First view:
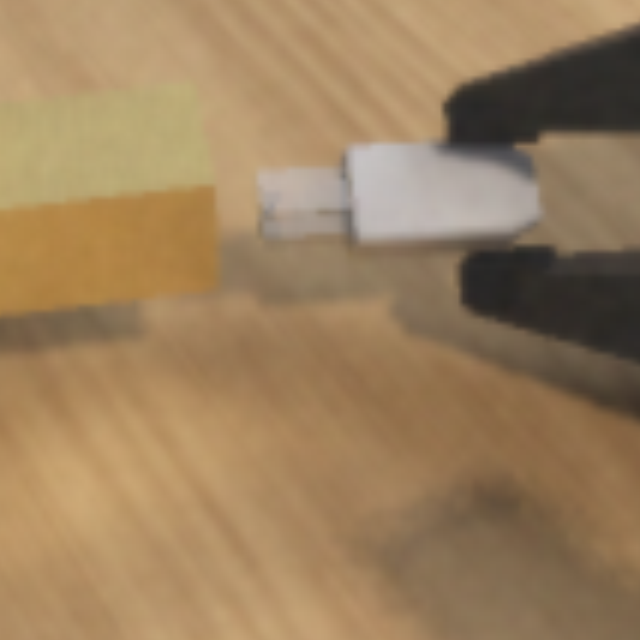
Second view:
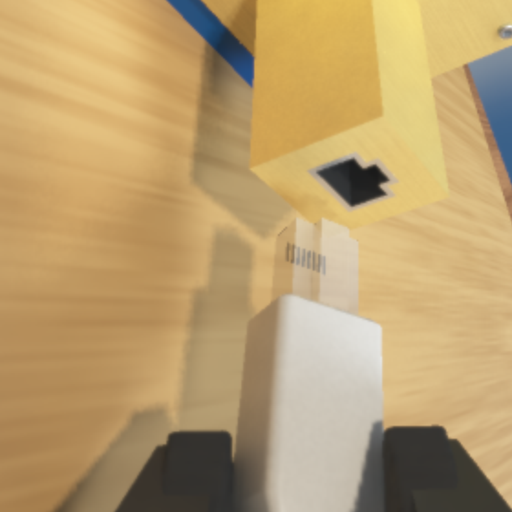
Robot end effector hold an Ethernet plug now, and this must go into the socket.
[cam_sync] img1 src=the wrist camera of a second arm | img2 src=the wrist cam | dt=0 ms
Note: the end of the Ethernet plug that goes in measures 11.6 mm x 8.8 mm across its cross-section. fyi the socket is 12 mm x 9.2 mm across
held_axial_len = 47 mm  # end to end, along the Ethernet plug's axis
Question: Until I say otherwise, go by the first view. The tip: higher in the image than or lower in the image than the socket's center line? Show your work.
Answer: Tip at (257, 209), socket at (207, 185)
Gap along the axis ≈ 8.3 mm
Pushed straight in, it lands at (208, 215)
Its miss has a component of 30.0 px toward the bottom of the picture
Scale that way ≈ 6.04 px/mm
Offset = 30.0 / 6.04 = 5.0 mm
=> lower

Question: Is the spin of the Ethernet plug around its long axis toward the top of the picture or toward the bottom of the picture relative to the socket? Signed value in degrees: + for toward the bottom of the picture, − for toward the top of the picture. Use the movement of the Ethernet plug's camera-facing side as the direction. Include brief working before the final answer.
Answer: Across its tip, its midline runs from (254, 177) to (260, 242)
Matched to the socket, that would run from (253, 185) to (260, 234)
So it's rolled about 27° toward the bottom of the picture
=> 27

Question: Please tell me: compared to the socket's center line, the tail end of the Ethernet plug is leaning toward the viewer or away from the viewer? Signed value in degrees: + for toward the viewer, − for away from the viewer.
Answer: 1

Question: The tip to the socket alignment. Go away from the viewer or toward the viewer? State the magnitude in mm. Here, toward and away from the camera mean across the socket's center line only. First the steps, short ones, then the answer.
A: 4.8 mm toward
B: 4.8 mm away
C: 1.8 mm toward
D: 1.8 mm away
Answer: The first view: tip at (257, 209), socket at (207, 185)
The second view: tip at (317, 237), socket at (352, 183)
Let g be the gap along the axis, d the offset away from the first view's camera, and s the offset downward in the first view
s ≈ 5.0 mm
In the first view it looks 7.9 mm out along the axis: 1.0 g - 0.08 d = 7.9
In the second view it looks 8.5 mm out along the axis: 0.81 g + 0.56 d - 0.18 s = 8.5
Solving: g = 8.3 mm, d = 4.8 mm
=> A
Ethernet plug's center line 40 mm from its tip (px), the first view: (490, 195)
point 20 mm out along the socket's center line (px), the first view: (326, 171)
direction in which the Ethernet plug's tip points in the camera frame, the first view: [-1.00, 0.06, -0.03]
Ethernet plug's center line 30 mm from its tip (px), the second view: (310, 423)
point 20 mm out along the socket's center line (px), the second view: (359, 292)
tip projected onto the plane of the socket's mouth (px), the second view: (316, 196)
